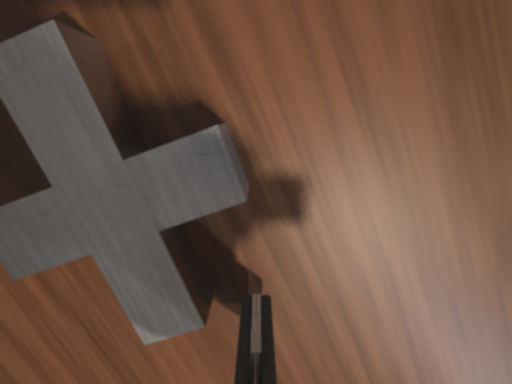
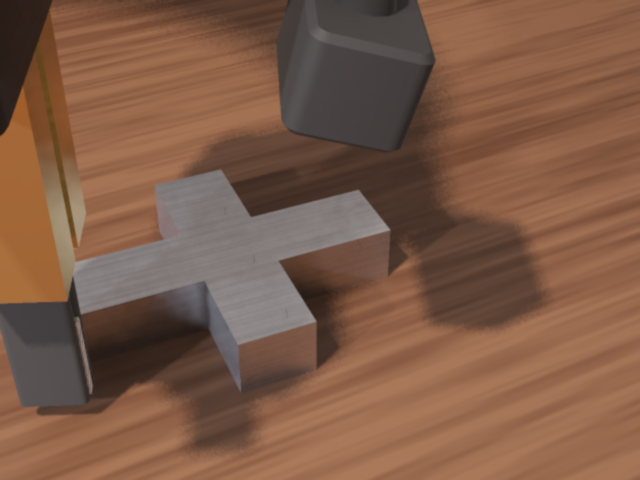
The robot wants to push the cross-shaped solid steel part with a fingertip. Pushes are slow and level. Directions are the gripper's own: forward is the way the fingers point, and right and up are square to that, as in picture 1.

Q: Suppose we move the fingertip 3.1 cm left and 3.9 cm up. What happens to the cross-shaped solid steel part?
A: It slides along with almost no turn.

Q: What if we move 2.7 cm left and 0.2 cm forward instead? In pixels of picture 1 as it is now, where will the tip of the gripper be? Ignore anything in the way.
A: [186, 309]
